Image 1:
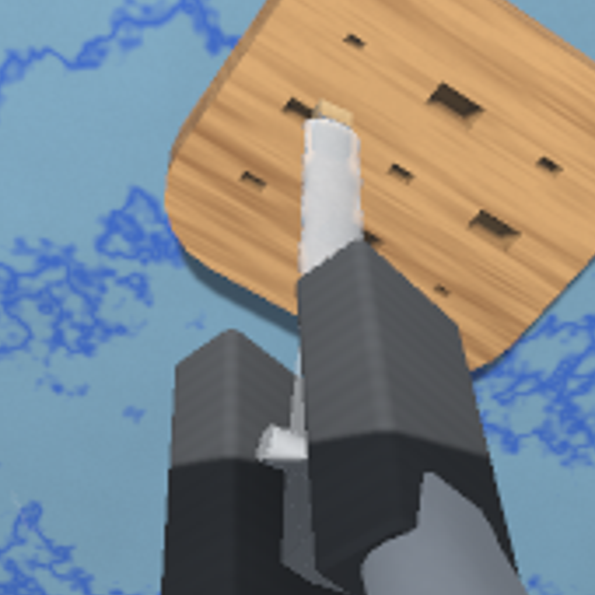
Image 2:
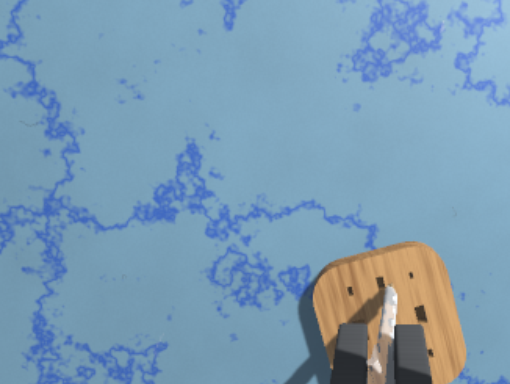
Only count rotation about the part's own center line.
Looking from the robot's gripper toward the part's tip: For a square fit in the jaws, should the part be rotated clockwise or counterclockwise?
Clockwise

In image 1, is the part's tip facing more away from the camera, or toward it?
Away
